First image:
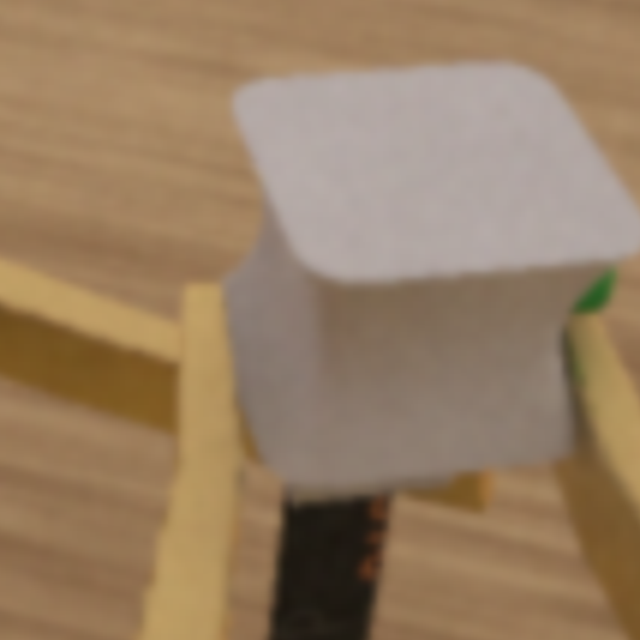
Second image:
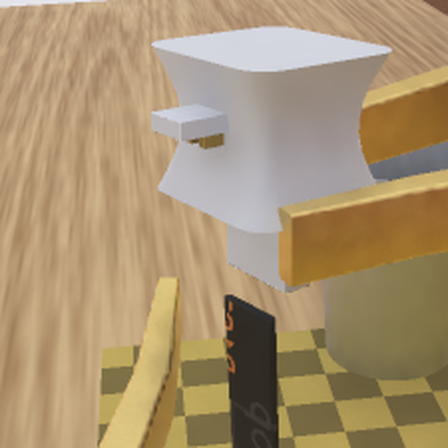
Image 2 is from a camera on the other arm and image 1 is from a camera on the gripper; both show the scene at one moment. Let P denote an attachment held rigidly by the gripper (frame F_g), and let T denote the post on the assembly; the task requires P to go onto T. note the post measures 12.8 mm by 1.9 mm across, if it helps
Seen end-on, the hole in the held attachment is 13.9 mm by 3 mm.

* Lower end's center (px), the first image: [363, 474]
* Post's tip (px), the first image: [341, 478]
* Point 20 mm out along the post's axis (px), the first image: [362, 331]
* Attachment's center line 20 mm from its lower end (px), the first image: [395, 330]
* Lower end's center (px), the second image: [268, 274]
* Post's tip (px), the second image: [249, 307]
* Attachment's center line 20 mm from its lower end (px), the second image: [268, 165]
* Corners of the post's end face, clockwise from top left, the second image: [222, 297], [230, 293], [277, 318], [269, 322]
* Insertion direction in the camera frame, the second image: [0.03, 0.88, 0.47]
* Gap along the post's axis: 0.0048 m
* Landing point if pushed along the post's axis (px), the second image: [268, 298]
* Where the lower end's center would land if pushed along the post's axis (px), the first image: [357, 508]
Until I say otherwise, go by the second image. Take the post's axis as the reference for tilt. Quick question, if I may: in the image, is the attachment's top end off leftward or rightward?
It is off 2° rightward.
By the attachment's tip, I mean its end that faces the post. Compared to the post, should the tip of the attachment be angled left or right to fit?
Right.
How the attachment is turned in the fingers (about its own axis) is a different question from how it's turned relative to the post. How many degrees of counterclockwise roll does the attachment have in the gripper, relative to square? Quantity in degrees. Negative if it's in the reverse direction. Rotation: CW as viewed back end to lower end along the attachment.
10
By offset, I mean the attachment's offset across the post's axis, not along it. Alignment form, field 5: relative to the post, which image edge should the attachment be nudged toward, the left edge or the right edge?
Left edge
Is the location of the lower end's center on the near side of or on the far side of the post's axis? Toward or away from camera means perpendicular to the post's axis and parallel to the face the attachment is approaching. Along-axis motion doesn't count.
Far side
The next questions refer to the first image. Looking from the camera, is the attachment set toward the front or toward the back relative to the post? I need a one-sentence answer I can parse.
It is set toward the front.
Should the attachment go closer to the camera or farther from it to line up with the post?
Farther
